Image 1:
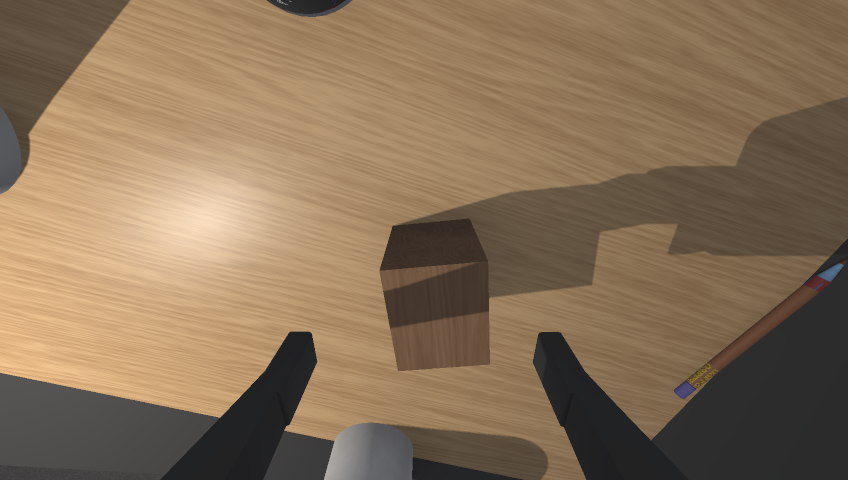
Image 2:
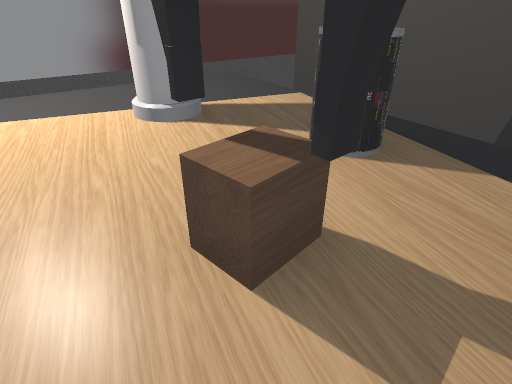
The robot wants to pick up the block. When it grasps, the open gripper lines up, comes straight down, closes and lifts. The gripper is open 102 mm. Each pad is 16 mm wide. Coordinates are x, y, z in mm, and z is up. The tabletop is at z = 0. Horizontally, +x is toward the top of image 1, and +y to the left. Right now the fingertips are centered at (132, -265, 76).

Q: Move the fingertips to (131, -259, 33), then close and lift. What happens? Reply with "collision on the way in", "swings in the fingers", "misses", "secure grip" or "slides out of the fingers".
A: secure grip
